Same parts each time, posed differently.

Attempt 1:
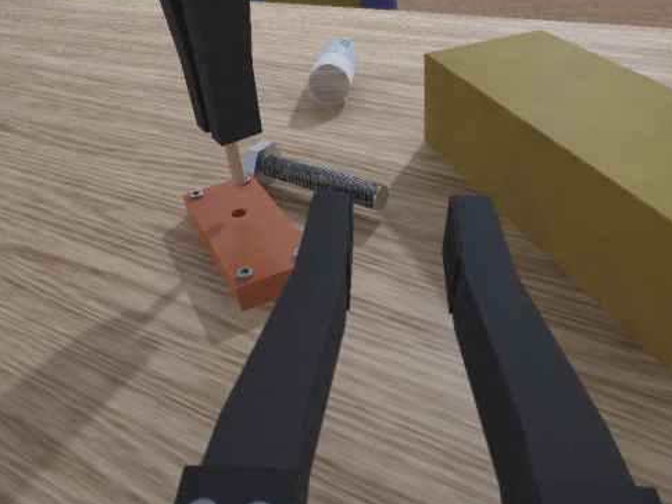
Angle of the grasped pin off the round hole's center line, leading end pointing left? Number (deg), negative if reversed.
0
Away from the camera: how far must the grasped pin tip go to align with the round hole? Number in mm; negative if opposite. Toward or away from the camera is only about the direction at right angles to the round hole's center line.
-5.4
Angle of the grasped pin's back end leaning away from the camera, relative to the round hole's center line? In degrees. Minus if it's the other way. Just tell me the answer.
2
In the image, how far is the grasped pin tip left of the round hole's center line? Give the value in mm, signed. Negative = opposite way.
-3.2
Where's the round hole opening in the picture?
(238, 212)
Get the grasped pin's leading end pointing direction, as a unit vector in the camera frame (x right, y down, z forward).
[0.11, 0.81, 0.58]

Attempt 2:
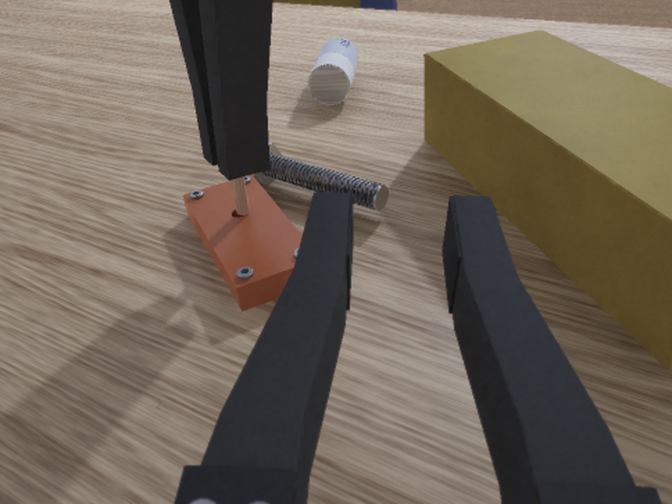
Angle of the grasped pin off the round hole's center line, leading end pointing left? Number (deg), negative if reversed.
1
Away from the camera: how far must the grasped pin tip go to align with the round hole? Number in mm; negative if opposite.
1.3
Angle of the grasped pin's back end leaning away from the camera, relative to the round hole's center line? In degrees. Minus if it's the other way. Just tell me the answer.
-6
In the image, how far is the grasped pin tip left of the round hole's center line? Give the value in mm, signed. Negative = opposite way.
-2.1
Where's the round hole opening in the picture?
(238, 212)
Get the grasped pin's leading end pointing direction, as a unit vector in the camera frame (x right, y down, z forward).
[0.05, 0.74, 0.67]

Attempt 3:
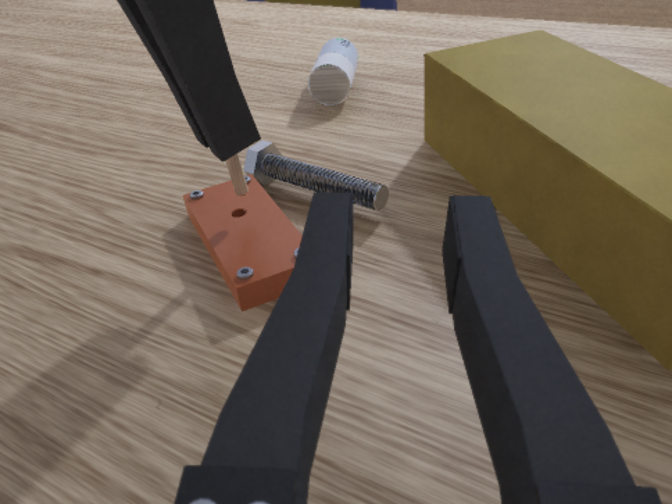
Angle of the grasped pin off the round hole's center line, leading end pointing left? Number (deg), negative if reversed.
-4
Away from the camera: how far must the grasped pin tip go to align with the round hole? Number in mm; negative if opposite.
1.9
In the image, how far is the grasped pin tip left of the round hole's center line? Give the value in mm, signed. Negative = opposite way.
-3.3
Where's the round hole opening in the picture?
(238, 212)
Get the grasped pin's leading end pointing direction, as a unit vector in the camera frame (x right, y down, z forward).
[0.16, 0.78, 0.60]

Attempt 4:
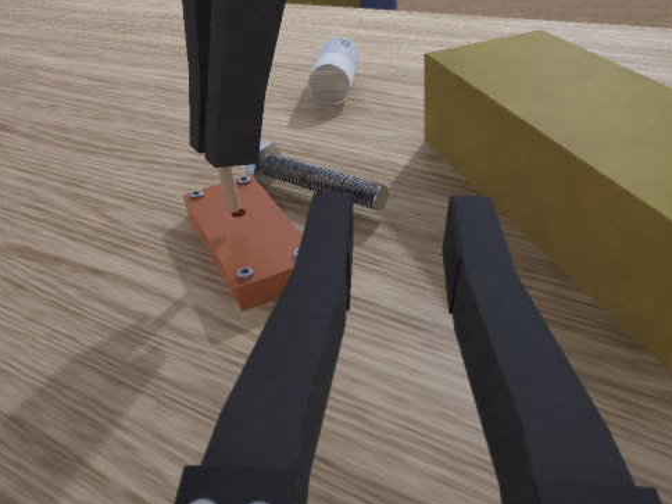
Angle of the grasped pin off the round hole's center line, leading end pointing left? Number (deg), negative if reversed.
0
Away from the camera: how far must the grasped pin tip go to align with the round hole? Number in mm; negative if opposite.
9.2
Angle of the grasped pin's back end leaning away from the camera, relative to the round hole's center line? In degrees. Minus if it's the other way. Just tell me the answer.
3
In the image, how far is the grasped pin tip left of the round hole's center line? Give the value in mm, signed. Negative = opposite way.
1.4
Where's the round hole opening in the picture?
(238, 212)
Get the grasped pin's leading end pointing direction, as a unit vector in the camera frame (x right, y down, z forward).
[0.11, 0.82, 0.56]

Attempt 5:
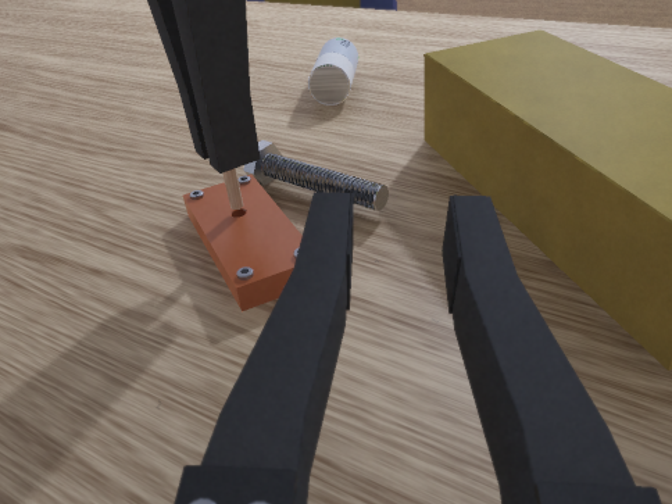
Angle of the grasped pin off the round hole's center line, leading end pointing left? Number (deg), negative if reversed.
0
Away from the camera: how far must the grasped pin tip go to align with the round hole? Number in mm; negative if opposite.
0.0
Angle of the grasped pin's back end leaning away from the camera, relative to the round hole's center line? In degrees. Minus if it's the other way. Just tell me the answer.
0
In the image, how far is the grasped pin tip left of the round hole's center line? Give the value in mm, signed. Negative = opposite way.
0.0
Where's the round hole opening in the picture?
(238, 212)
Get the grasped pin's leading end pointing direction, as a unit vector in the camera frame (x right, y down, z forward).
[0.09, 0.79, 0.60]

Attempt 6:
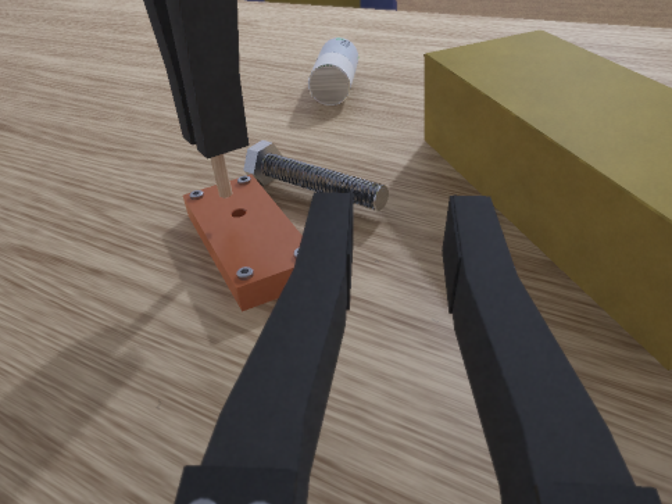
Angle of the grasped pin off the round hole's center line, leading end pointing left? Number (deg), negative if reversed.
0
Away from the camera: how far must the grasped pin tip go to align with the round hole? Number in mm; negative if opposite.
1.0
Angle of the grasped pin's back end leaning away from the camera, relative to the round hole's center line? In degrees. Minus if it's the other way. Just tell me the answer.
0
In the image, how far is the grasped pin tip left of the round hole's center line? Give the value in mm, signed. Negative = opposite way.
3.4
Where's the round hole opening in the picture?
(238, 212)
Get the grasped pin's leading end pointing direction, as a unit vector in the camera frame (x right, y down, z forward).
[0.09, 0.79, 0.60]
